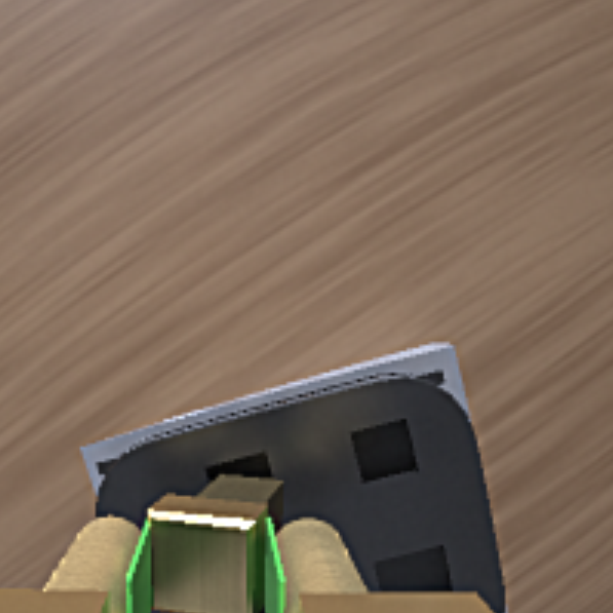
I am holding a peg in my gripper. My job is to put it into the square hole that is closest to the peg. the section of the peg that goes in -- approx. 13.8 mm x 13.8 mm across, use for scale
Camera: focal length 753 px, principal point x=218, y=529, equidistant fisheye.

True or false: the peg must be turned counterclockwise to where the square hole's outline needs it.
True
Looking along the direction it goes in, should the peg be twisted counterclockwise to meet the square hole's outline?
Yes.
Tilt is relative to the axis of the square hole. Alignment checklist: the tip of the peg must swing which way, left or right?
left
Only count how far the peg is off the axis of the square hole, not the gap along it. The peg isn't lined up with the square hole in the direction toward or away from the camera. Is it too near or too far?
Too far
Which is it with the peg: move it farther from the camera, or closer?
Move it closer to the camera, 2.3 mm.
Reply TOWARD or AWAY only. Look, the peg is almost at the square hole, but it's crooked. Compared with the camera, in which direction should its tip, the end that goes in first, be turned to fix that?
AWAY
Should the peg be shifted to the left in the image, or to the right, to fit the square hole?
It should be shifted to the left.
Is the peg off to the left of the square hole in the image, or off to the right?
It's off to the right.
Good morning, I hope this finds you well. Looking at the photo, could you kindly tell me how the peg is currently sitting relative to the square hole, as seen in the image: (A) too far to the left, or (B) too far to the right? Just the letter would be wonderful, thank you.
B
